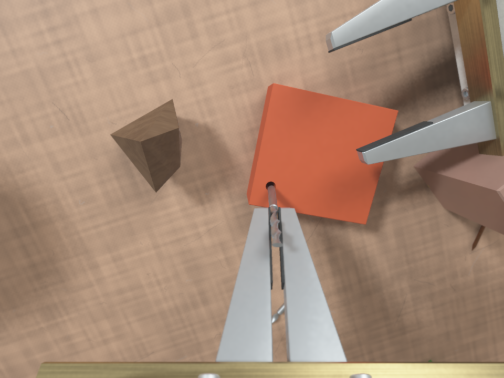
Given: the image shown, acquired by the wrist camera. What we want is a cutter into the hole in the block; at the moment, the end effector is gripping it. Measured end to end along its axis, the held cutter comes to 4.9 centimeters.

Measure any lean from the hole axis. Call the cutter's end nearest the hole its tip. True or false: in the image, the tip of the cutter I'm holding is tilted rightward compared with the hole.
True
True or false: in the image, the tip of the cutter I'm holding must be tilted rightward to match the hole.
False
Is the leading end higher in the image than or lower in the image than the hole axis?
lower
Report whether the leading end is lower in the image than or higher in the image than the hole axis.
lower
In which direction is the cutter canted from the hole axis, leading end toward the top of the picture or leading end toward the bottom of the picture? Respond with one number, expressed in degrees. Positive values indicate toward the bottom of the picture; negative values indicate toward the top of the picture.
-6
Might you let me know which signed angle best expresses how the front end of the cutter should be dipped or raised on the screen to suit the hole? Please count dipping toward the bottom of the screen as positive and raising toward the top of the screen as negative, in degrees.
+6°
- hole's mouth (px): (270, 186)
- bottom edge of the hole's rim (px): (270, 191)
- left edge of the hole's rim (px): (265, 186)
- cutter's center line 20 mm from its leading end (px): (273, 206)
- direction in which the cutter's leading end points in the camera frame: [0.00, -0.34, 0.94]
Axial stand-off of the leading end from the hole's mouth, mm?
Hard to tell from nearly end-on: roughly 0 to 6 mm. A side view would help.
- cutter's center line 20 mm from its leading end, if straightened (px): (278, 200)
